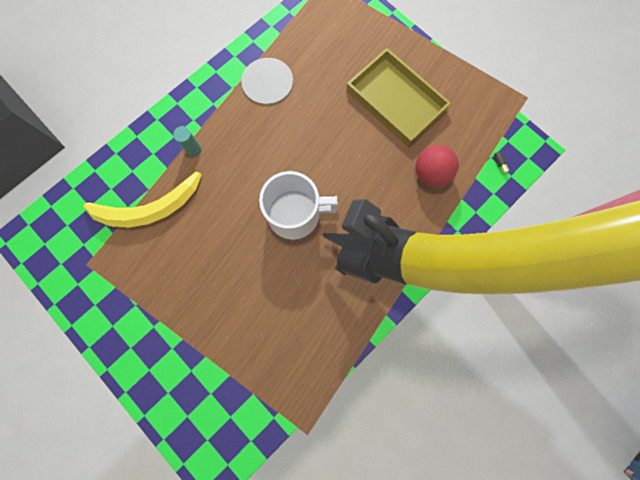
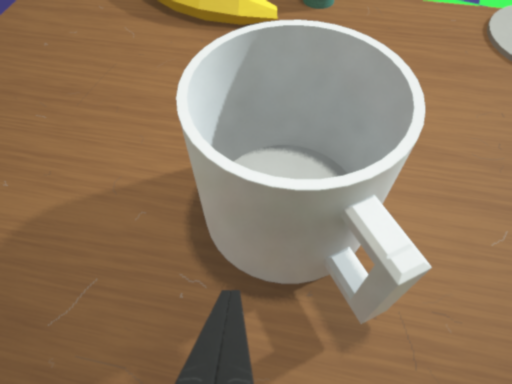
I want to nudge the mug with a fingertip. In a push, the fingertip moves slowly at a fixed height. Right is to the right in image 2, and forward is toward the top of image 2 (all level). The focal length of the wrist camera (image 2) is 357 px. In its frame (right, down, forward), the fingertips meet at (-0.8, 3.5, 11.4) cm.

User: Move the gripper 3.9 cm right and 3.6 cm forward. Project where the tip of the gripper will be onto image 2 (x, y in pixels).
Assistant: (339, 204)

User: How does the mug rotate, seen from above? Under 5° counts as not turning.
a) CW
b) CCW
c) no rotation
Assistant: b
